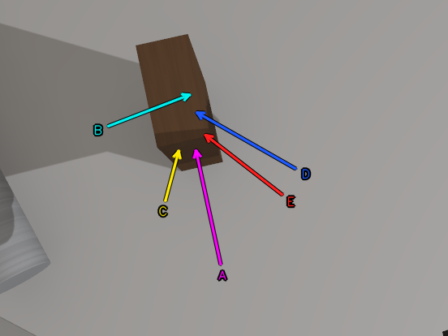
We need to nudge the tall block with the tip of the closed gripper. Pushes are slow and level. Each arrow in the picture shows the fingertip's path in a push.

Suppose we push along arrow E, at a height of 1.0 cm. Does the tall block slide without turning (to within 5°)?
No
